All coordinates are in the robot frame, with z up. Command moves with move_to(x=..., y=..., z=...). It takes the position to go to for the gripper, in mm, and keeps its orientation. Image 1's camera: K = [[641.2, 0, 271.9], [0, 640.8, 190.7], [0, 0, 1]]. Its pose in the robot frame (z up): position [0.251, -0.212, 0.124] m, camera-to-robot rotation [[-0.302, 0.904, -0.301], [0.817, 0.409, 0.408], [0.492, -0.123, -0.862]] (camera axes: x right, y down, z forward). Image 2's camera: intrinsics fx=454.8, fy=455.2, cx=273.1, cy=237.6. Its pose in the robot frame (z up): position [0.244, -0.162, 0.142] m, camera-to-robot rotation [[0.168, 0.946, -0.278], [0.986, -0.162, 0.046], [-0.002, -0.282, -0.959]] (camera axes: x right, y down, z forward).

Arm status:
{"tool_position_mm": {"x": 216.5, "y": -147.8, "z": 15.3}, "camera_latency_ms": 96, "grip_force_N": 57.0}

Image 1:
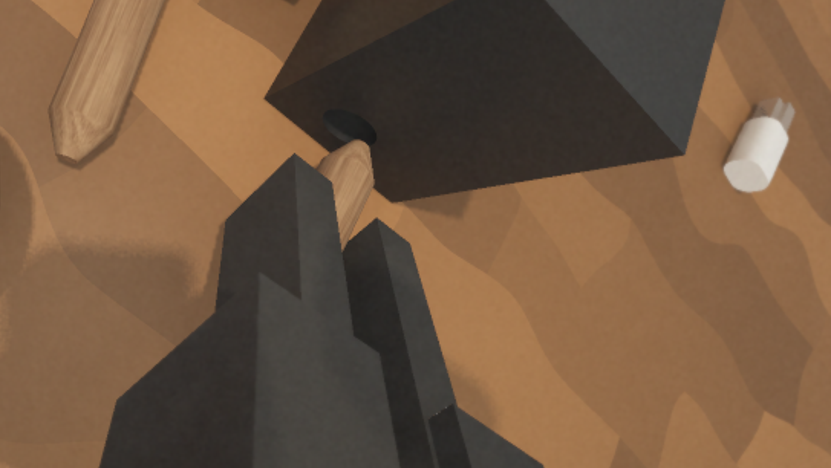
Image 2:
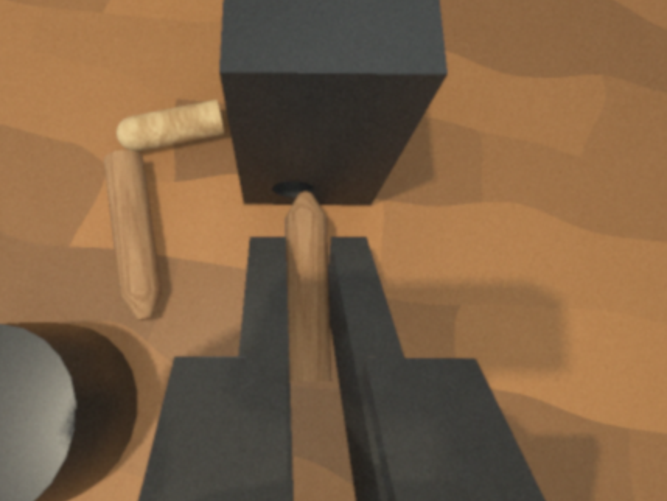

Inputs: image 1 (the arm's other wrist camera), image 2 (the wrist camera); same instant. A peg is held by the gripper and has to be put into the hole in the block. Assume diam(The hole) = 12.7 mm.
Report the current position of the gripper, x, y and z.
{"x": 216.5, "y": -147.8, "z": 15.3}
